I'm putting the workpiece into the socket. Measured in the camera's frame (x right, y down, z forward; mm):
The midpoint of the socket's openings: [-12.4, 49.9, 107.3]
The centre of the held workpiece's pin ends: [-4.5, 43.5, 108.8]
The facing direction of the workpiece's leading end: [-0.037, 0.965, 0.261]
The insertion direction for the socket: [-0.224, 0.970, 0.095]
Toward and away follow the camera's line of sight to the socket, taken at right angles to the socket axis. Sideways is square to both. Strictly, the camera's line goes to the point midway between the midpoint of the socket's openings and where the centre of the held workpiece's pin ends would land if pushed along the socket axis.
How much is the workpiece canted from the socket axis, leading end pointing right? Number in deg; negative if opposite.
10

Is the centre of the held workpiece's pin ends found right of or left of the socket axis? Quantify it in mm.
Right, 6.3 mm

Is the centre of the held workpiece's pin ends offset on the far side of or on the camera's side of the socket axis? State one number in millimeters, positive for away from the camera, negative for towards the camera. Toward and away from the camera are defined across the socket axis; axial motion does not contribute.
2.4

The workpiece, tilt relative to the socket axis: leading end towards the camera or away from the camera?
Away
